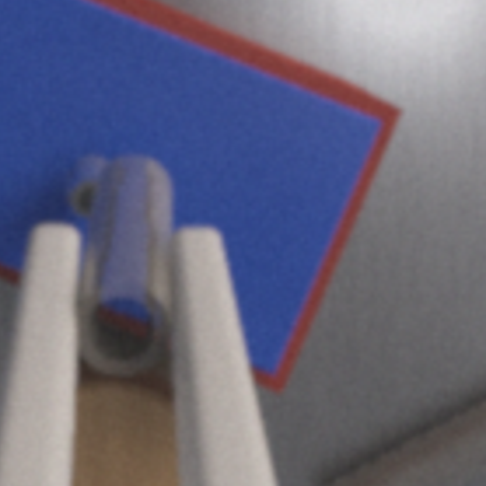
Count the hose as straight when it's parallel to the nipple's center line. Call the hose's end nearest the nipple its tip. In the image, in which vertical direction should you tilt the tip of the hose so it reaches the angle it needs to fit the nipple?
Down
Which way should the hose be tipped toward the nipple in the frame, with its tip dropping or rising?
dropping
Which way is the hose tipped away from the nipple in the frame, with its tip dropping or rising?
rising
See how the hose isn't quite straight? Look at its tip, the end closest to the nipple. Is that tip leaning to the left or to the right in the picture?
Right
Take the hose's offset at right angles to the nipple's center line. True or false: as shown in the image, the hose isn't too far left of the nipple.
True
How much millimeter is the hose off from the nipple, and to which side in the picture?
6.3 mm to the right
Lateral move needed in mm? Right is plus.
-6.3 mm
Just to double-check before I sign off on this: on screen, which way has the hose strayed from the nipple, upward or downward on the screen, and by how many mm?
Upward, 1.4 mm
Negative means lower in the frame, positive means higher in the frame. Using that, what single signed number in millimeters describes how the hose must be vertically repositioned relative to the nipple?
-1.4 mm
